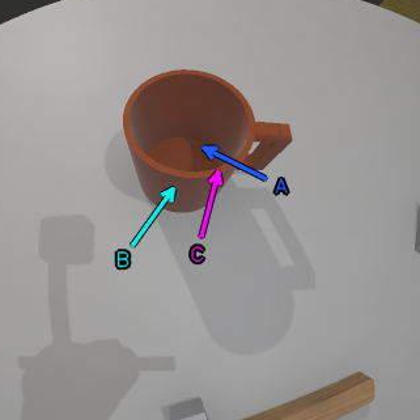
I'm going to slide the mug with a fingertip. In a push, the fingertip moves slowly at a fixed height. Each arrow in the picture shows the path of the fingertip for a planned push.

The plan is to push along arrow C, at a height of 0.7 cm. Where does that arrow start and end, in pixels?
From (201, 236) to (218, 172)

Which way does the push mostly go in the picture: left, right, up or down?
up

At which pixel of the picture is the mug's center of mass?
(193, 153)

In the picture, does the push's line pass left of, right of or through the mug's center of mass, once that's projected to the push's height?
Right of it

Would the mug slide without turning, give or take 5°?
No
